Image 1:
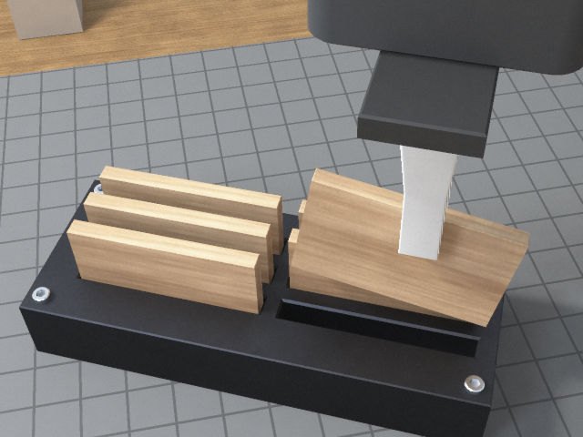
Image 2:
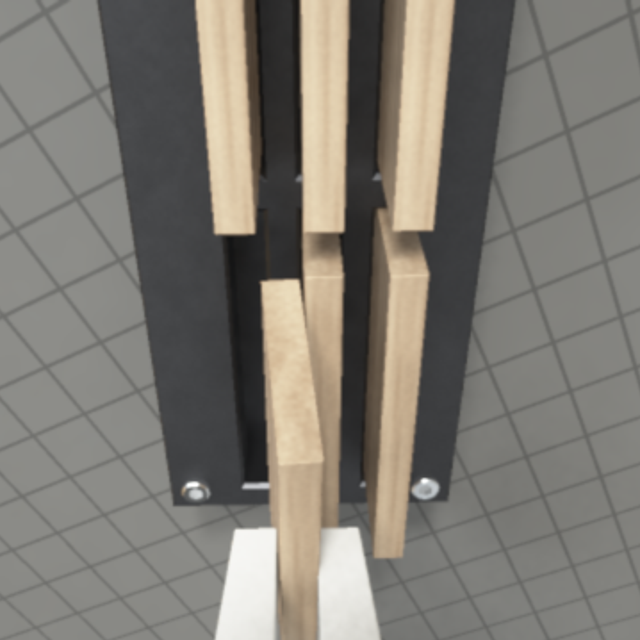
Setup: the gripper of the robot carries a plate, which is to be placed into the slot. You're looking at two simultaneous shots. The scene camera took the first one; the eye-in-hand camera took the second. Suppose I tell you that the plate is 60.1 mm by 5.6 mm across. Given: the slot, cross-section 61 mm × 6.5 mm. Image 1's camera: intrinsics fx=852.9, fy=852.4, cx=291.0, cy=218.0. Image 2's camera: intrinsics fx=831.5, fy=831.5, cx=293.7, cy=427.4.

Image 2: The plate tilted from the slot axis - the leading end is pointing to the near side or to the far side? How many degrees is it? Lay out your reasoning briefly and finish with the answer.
Leading end at (282, 414)
30 mm back along its center line: (296, 558)
If it were straight, that would be at (281, 538)
The difference has a component of 22.5 px to the far side
At about 4.56 px/mm, that's 22.5 / 4.56 = 4.9 mm
Its back end leans asin(4.9 / 30) = 9° that way, so its leading end points to the near side
Answer: near side, 9 degrees

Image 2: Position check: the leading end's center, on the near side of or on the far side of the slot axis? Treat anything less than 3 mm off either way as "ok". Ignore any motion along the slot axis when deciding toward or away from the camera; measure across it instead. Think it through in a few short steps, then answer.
Image 2: leading end at (282, 414), slot at (253, 366)
Image 1: leading end at (388, 289), slot at (376, 327)
Let g be the gap along the axis, d the offset away from image 2's camera, and s the offset to the right in image 2
s ≈ 5.6 mm
In image 2 it looks 8.2 mm out along the axis: 0.57 g + 0.82 d - 0.03 s = 8.2
In image 1 it looks 11.5 mm out along the axis: 0.58 g - 0.15 d + 0.8 s = 11.5
Solving: g = 12.5 mm, d = 1.5 mm
Answer: ok

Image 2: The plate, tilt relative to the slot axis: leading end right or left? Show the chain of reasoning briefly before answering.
Leading end at (282, 414)
30 mm back along its center line: (296, 558)
If it were straight, that would be at (281, 538)
The difference has a component of 17.3 px right
At about 6.61 px/mm, that's 17.3 / 6.61 = 2.6 mm
Its back end leans asin(2.6 / 30) = 5° that way, so its leading end points left
Answer: left

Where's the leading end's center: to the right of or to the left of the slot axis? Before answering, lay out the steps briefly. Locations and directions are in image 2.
Leading end at (282, 414), slot at (253, 366)
Gap along the axis ≈ 12.4 mm
Pushed straight in, it lands at (282, 374)
Its miss has a component of 29.9 px right
Scale that way ≈ 5.32 px/mm
Offset = 29.9 / 5.32 = 5.6 mm
Answer: right

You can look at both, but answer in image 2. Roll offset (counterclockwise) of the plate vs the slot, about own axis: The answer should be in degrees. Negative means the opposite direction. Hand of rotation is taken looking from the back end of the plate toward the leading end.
0
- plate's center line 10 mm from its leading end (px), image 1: (397, 268)
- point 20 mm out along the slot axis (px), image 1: (380, 287)
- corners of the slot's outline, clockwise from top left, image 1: (283, 300), (478, 338), (476, 356), (277, 316)
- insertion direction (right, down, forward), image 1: [0.02, 0.68, 0.73]
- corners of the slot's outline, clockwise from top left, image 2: (224, 213), (263, 212), (275, 485), (244, 486)
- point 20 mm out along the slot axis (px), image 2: (249, 433)
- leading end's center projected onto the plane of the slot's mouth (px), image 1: (386, 314)
